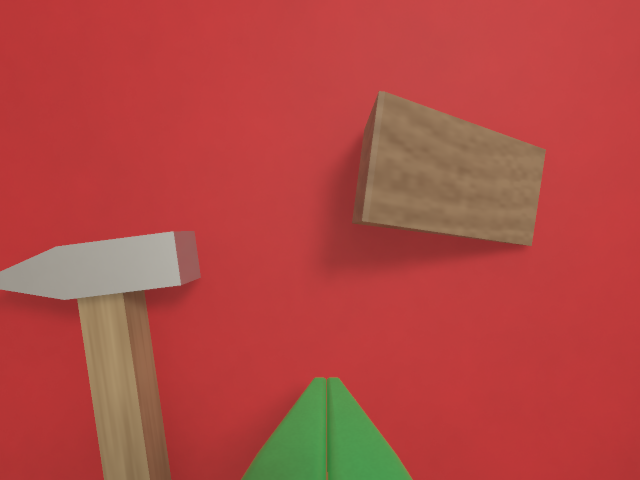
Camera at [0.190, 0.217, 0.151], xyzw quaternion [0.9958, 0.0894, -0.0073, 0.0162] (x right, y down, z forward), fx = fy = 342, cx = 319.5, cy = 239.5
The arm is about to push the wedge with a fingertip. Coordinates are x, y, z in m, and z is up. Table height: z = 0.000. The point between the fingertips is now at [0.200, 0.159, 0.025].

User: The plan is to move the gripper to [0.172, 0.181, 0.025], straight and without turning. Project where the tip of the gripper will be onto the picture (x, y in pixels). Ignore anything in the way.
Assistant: [263, 316]

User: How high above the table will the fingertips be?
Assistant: 0.025 m

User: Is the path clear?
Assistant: Yes
